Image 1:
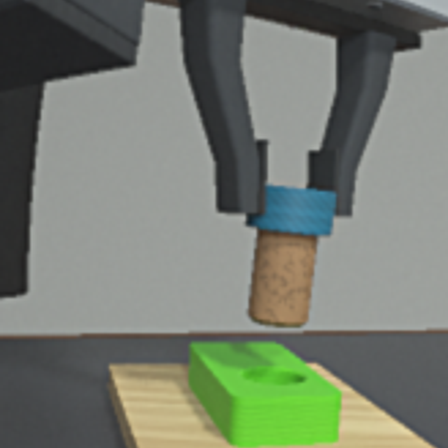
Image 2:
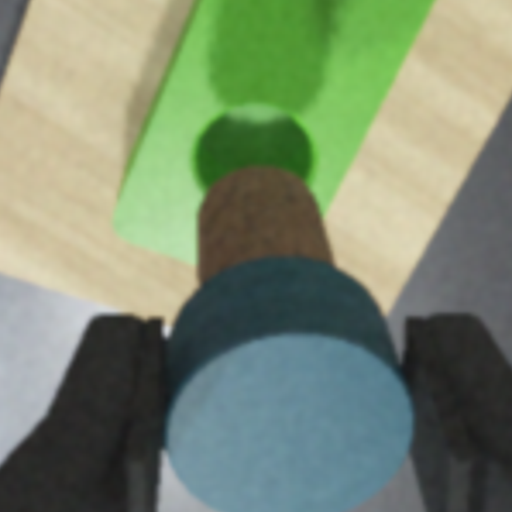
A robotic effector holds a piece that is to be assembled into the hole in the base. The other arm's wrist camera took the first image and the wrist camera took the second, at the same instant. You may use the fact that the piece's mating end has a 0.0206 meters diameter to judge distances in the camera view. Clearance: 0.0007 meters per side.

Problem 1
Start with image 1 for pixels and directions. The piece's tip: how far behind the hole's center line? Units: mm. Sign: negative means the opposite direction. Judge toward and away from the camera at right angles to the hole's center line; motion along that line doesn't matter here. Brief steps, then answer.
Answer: Image 1: tip at [276, 323], hole at [273, 375]
Image 2: tip at [257, 215], hole at [254, 161]
Let g be the gap along the axis, d the offset away from image 1's camera, and s the offset to the right in image 1
s ≈ 0.0 mm
In image 1 it looks 17.4 mm out along the axis: 0.97 g + 0.25 d = 17.4
In image 2 it looks 8.8 mm out along the axis: 0.49 g - 0.63 d + 0.6 s = 8.8
Solving: g = 17.9 mm, d = 0.0 mm
Answer: 0.0
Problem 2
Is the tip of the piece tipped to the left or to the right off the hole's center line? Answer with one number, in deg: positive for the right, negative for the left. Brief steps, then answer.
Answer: Tip at [276, 323]
30 mm back along its center line: [287, 234]
If it were straight, that would be at [284, 234]
The difference has a component of 3.5 px to the right
At about 3.01 px/mm, that's 3.5 / 3.01 = 1.2 mm
Its rear end leans asin(1.2 / 30) = 2° that way, so its tip points to the left
Answer: -2
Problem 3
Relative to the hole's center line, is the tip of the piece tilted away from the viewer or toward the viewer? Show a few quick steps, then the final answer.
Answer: If it were straight, the piece would be seen about 79° from end-on
It's seen about 81° from end-on
Its rear end leans 81 - 79 = 2° away from the viewer, so its tip points toward the viewer
Answer: toward
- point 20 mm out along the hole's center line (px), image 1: [277, 317]
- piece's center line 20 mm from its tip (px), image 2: [269, 293]
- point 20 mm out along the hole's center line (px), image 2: [258, 222]
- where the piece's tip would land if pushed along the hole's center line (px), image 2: [254, 161]
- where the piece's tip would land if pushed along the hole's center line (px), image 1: [273, 375]
